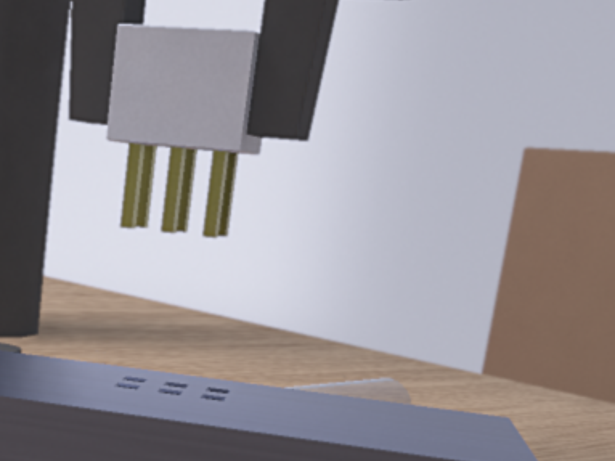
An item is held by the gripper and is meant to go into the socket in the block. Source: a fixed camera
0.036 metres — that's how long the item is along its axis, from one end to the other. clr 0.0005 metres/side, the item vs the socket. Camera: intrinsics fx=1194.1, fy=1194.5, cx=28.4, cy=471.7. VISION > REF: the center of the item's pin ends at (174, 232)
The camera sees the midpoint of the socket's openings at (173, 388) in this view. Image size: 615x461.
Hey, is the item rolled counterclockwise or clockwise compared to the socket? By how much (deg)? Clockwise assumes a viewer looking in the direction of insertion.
clockwise, 8 degrees
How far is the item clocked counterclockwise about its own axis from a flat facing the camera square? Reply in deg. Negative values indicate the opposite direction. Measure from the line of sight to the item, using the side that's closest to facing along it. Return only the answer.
-16
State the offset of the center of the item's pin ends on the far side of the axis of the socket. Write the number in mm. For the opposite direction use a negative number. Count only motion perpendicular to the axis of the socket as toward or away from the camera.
9.6
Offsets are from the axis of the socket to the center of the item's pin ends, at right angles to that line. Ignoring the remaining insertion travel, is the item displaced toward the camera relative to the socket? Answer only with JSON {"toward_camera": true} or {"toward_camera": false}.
{"toward_camera": false}
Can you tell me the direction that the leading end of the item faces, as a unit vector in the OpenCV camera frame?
[-0.09, 0.96, 0.26]
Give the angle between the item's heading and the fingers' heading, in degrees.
0 degrees
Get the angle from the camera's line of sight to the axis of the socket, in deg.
80 degrees
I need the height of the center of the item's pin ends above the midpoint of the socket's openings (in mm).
28.1 mm
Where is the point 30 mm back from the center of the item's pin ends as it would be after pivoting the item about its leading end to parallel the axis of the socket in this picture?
(193, 66)
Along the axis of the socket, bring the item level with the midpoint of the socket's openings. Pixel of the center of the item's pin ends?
(156, 377)
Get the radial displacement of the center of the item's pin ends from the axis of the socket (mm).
10.1 mm
